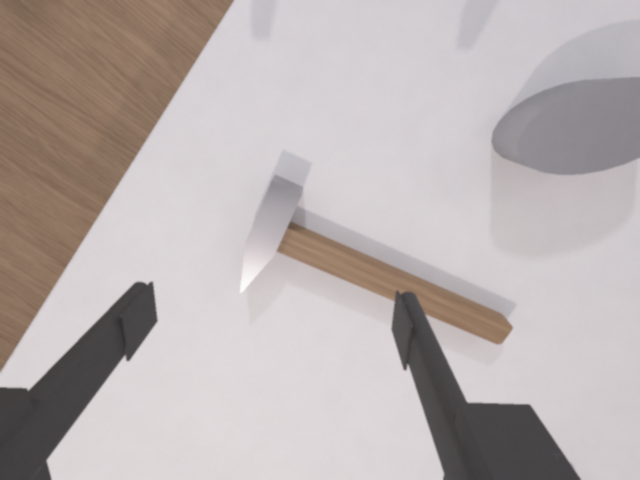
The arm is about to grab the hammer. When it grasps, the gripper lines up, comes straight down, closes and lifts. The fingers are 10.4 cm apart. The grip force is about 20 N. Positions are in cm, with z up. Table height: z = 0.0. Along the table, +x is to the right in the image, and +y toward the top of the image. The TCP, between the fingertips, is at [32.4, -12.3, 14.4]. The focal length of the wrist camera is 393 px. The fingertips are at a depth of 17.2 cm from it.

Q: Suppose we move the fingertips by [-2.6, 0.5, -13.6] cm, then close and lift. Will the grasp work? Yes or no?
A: Yes

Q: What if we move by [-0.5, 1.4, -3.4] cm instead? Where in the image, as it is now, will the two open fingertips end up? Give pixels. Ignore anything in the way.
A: [168, 243] and [374, 251]

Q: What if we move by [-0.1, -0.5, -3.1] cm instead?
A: [178, 279] and [380, 287]

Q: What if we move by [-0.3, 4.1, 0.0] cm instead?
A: [134, 211] and [393, 221]

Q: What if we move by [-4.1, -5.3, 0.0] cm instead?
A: [86, 397] and [301, 404]
